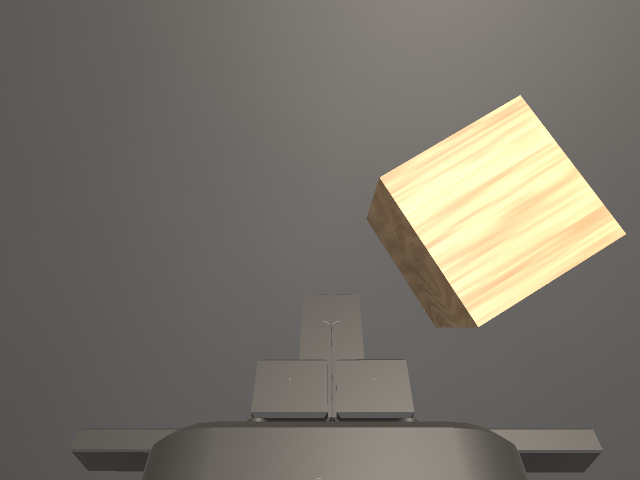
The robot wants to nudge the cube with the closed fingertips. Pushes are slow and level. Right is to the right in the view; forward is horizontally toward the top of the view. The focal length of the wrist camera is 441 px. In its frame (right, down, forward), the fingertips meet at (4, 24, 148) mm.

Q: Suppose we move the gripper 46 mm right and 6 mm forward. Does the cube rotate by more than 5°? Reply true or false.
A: true

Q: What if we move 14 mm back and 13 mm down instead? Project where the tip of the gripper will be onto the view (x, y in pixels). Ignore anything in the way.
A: (331, 349)

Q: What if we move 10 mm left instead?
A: (301, 310)
